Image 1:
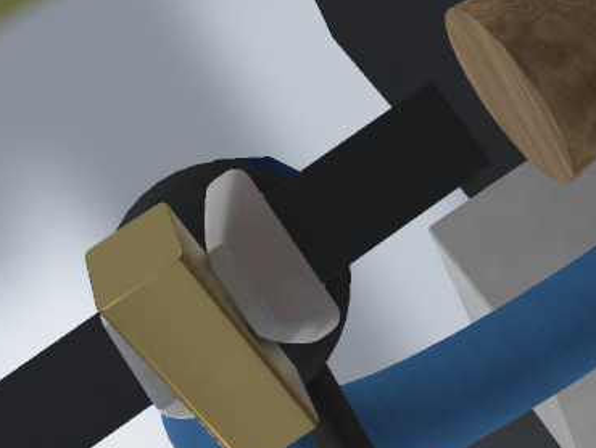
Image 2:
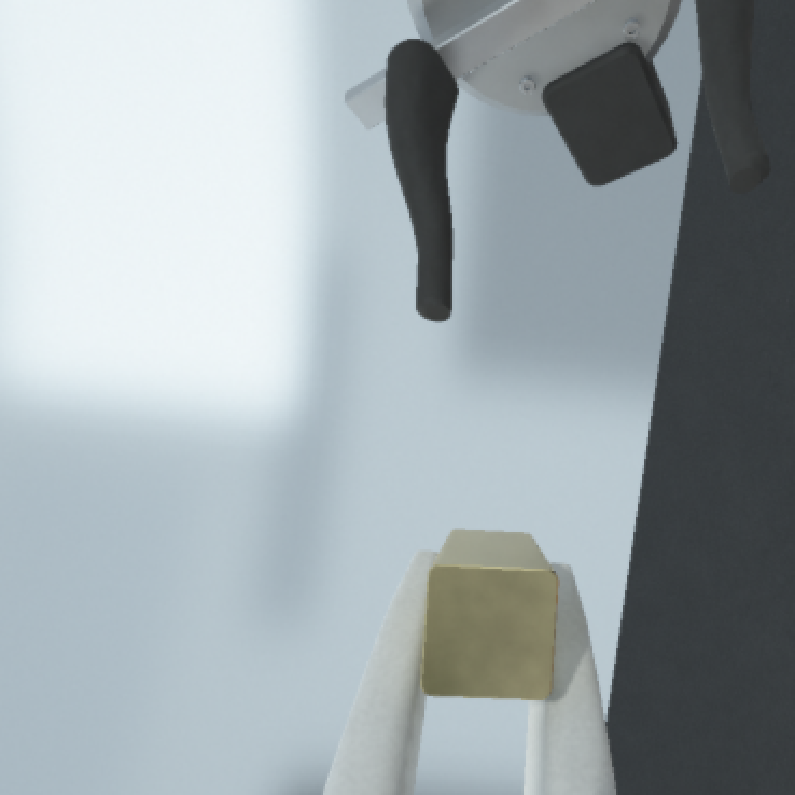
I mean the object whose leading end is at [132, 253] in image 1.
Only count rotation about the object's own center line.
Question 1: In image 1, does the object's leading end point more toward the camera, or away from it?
toward
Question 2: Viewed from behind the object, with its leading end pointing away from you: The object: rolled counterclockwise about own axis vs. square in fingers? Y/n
yes
